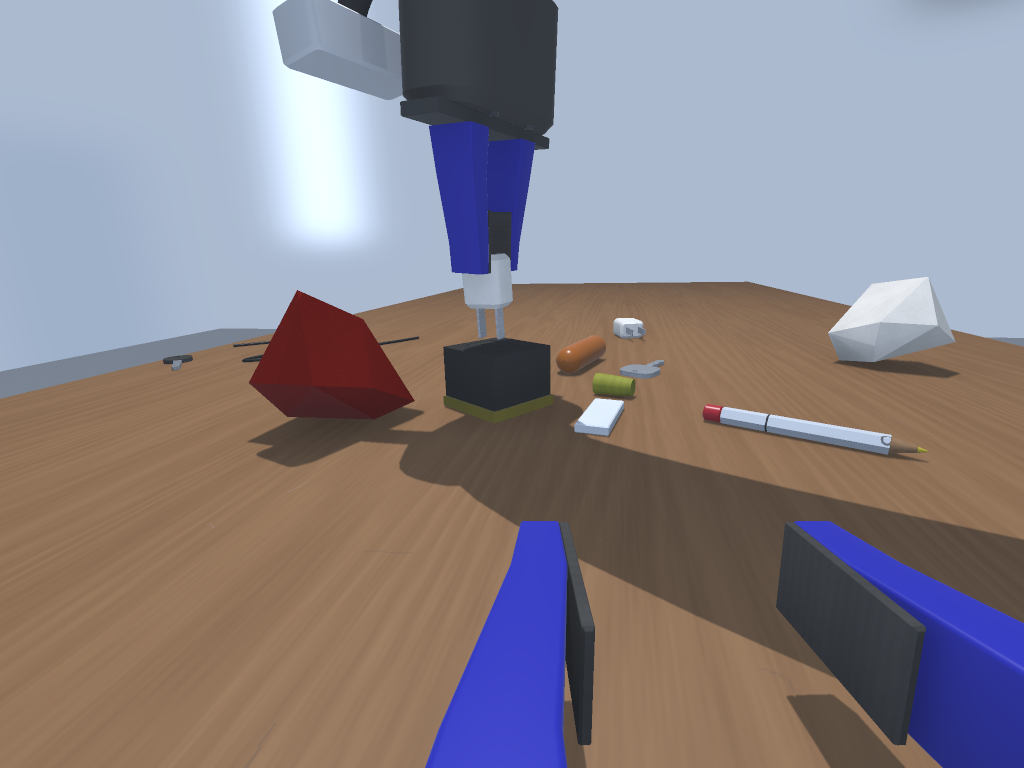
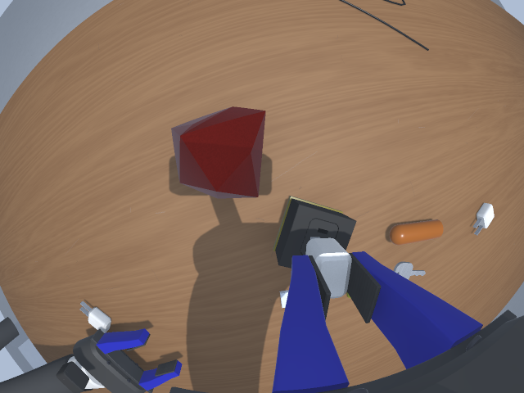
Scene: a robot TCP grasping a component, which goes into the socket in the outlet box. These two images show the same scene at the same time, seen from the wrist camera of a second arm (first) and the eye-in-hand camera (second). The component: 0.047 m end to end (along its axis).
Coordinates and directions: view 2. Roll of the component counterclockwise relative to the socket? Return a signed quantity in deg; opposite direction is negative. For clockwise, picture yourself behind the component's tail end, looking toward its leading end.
16
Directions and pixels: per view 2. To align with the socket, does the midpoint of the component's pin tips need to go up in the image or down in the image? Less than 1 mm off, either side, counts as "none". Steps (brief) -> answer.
Leading end at (314, 246), socket at (319, 239)
Gap along the axis ≈ 5.4 mm
Pushed straight in, it lands at (312, 244)
Its miss has a component of 4.1 px down in the image
Scale that way ≈ 1.36 px/mm
Offset = 4.1 / 1.36 = 3.0 mm
Answer: up
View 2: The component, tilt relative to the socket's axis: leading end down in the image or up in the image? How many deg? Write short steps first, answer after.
Leading end at (314, 246)
30 mm back along its center line: (324, 265)
If it were straight, that would be at (327, 265)
The difference has a component of 0.9 px up in the image
At about 1.67 px/mm, that's 0.9 / 1.67 = 0.5 mm
Its tail end leans asin(0.5 / 30) = 1° that way, so its leading end points down in the image
Answer: down, 1°
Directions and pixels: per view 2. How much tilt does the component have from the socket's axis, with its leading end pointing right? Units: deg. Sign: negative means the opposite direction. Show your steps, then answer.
Leading end at (314, 246)
30 mm back along its center line: (324, 265)
If it were straight, that would be at (327, 265)
The difference has a component of 3.0 px left
At about 1.75 px/mm, that's 3.0 / 1.75 = 1.7 mm
Its tail end leans asin(1.7 / 30) = 3° that way, so its leading end points right
Answer: 3
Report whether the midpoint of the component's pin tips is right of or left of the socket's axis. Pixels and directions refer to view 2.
left
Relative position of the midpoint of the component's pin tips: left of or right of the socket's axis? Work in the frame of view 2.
left
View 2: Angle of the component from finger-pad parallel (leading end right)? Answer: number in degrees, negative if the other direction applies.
2
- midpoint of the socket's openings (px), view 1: (492, 345)
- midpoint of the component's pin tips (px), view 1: (491, 338)
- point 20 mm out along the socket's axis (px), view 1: (491, 311)
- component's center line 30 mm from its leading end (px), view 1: (487, 286)
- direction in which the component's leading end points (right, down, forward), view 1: [0.07, 0.95, 0.30]
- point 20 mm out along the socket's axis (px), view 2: (328, 250)
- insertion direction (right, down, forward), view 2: [-0.02, -0.12, 0.99]
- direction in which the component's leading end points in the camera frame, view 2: [0.04, -0.10, 0.99]
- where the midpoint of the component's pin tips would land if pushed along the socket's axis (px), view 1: (492, 347)
